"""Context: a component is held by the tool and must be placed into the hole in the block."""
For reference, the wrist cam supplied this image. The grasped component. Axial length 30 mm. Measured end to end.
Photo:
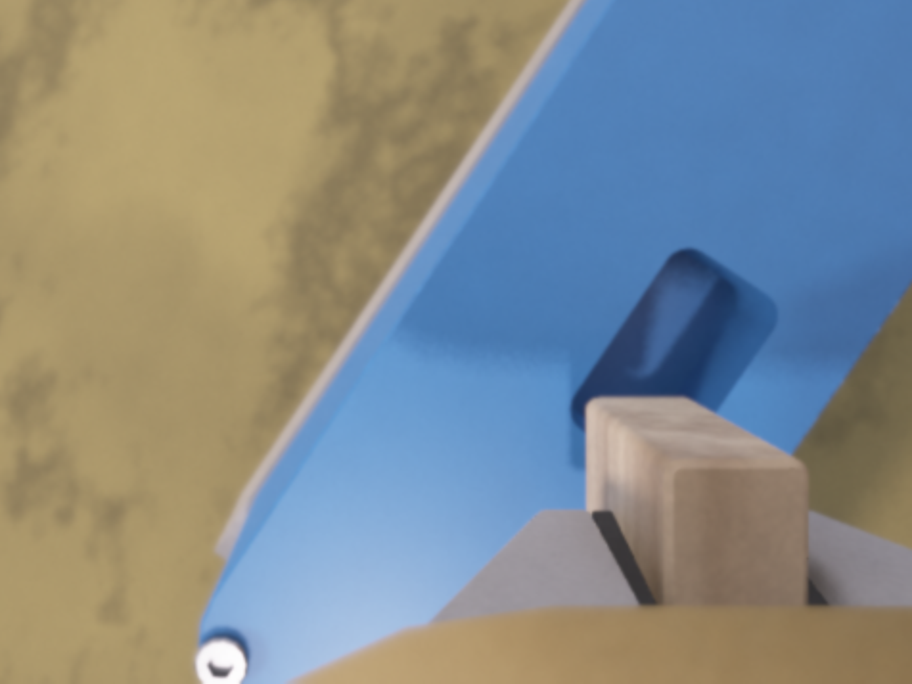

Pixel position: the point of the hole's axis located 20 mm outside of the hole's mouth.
(721, 397)

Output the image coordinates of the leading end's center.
(639, 501)

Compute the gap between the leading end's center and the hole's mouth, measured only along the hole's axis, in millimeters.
16

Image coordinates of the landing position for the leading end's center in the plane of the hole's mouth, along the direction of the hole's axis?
(609, 459)

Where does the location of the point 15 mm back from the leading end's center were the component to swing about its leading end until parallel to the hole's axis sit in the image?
(674, 550)

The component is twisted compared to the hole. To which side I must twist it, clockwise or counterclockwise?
Clockwise

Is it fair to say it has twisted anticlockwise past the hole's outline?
Yes

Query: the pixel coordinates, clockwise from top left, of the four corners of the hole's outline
(681, 237), (788, 308), (665, 486), (559, 416)

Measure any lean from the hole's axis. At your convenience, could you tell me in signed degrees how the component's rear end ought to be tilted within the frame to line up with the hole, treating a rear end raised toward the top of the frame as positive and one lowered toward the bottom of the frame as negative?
-2°

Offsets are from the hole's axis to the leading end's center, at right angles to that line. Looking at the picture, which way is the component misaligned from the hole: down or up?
Down

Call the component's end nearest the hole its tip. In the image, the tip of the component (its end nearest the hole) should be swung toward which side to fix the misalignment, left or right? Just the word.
right

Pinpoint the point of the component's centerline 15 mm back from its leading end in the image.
(682, 544)

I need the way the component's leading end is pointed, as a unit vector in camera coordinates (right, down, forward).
[-0.02, -0.01, 1.00]

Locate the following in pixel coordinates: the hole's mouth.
(673, 362)

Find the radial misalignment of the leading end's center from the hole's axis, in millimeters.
14
